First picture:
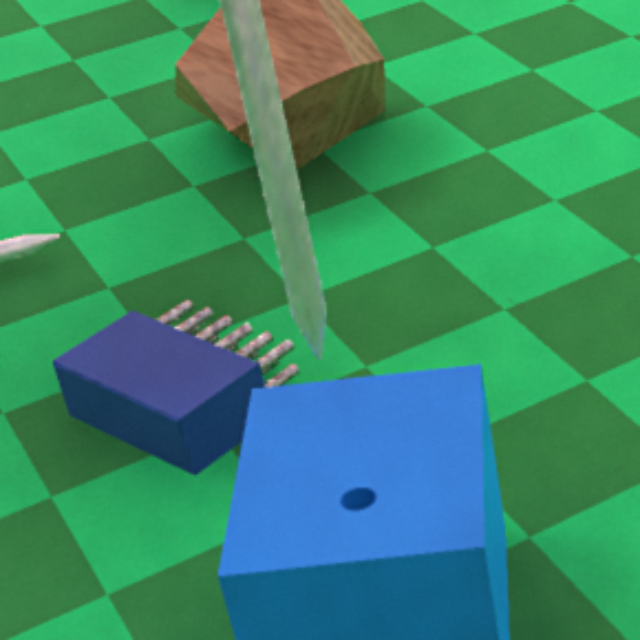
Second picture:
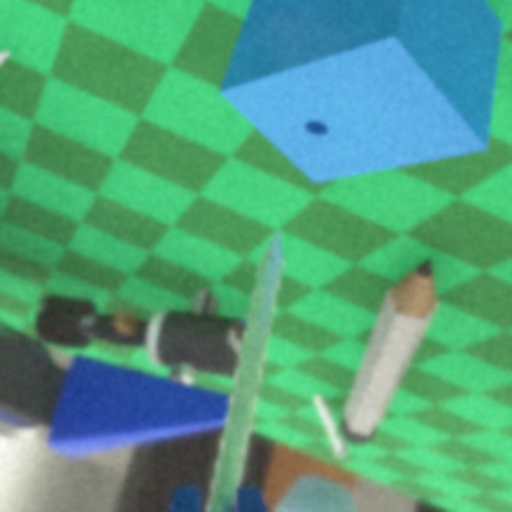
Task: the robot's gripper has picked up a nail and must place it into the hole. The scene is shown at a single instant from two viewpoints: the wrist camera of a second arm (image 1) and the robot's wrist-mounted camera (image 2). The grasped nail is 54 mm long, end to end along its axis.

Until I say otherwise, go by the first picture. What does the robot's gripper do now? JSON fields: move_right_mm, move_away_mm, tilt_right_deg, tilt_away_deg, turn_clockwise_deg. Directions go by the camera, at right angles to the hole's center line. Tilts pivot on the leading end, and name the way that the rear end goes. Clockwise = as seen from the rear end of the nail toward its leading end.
{"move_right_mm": 0.7, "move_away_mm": 1.3, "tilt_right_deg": 0, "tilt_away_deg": -6, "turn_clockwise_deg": 0}
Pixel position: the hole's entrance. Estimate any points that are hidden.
(358, 498)
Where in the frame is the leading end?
(319, 358)
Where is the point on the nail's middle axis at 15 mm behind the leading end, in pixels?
(281, 190)
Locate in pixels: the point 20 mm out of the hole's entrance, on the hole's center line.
(318, 309)
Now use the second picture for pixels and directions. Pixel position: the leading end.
(278, 232)
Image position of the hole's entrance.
(316, 128)
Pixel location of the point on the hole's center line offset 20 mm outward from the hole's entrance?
(282, 259)
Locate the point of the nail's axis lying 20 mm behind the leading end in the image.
(246, 384)
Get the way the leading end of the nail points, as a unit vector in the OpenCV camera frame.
[0.25, -0.76, 0.60]
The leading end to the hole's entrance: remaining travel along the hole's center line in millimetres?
16 mm
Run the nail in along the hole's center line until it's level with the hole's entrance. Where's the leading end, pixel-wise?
(306, 128)
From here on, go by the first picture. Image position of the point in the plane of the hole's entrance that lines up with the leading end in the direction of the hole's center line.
(351, 510)
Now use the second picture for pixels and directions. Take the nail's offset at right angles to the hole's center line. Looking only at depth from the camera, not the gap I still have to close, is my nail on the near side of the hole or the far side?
It's on the far side.
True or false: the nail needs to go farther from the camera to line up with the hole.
False
